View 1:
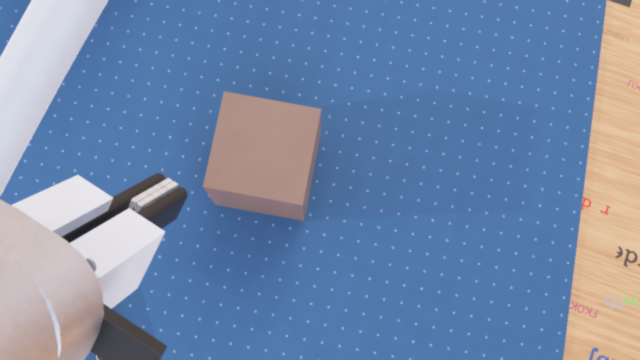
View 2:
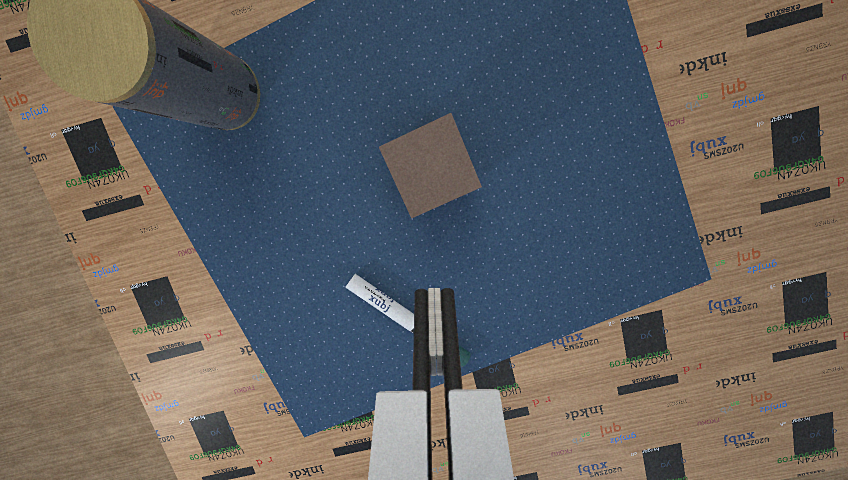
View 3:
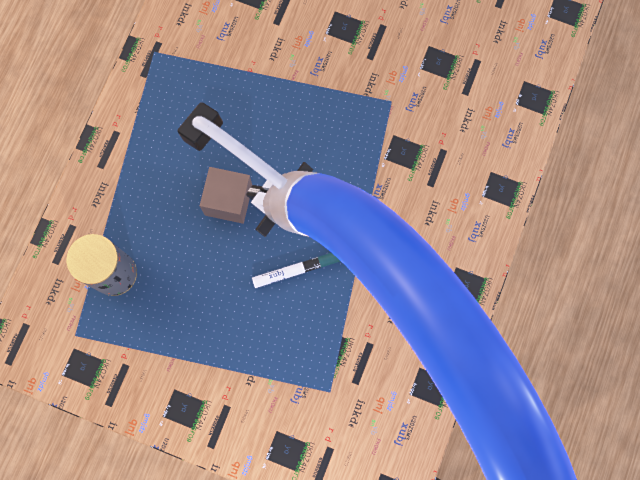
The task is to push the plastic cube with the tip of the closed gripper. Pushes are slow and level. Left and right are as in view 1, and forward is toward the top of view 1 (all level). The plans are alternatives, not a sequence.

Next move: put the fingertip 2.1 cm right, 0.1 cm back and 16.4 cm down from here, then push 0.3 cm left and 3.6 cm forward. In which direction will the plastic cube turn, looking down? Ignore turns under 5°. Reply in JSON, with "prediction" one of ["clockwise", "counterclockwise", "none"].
{"prediction": "clockwise"}

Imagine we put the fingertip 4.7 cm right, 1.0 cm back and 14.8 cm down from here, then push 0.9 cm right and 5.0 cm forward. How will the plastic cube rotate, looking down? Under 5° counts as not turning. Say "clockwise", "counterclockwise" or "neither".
counterclockwise

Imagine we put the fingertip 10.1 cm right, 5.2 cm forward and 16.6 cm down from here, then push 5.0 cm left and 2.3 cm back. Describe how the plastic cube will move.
It slides, and turns clockwise by about 45° (seen from above).
